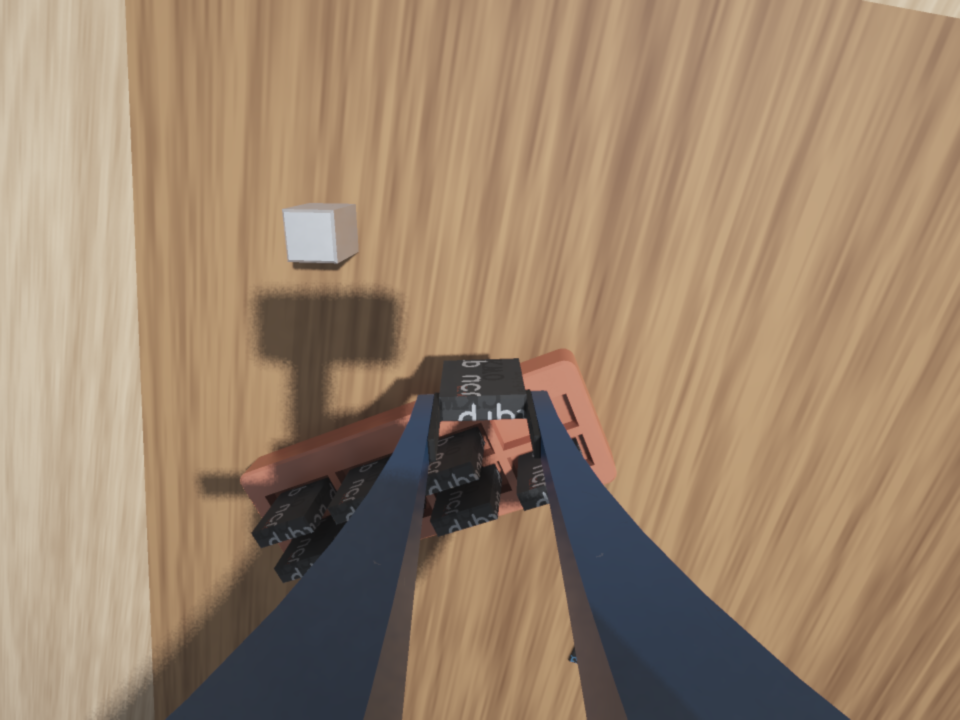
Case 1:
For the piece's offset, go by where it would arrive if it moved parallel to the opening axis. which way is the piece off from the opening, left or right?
left
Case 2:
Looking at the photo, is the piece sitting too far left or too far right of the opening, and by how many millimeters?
Too far left, 19.2 mm
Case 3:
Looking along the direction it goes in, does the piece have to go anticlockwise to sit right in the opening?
Yes
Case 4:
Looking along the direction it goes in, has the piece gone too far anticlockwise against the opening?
No
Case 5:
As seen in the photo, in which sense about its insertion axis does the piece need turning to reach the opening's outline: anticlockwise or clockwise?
anticlockwise
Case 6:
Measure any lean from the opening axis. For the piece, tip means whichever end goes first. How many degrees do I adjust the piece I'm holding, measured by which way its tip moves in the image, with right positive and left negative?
6°
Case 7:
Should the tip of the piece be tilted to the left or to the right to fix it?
The tip should be tilted to the right.
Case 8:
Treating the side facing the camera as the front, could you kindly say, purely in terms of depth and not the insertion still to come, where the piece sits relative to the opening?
In front of it
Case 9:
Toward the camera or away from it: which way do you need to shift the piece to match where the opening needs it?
Away
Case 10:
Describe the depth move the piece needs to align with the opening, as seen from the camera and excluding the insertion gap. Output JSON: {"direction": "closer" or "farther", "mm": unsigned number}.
{"direction": "farther", "mm": 27.4}
